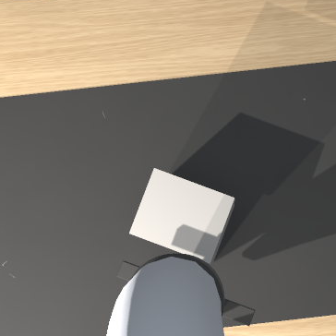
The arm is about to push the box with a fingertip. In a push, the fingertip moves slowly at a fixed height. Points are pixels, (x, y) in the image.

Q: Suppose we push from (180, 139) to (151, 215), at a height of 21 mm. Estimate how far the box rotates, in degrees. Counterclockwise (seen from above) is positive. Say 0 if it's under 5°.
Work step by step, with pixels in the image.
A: In the image, it goes mostly down.
The center of mass is at (185, 218).
The push's line passes left of the center of mass.
Pushing down, left of the center of mass, turns it counterclockwise.
Answer: 32
